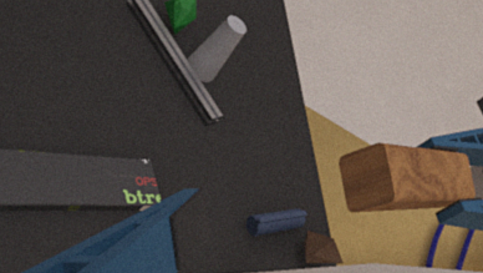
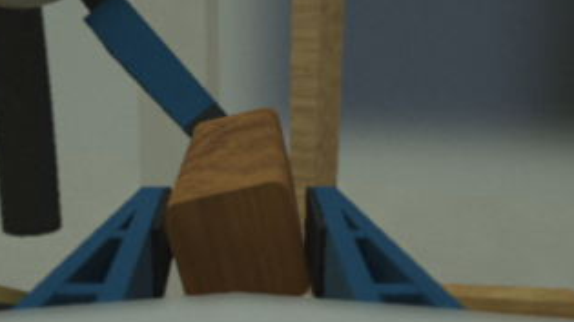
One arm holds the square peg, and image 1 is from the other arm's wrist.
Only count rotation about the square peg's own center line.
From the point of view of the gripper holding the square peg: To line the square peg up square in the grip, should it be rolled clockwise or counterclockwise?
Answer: Clockwise
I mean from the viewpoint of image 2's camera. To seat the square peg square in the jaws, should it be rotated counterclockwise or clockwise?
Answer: Clockwise
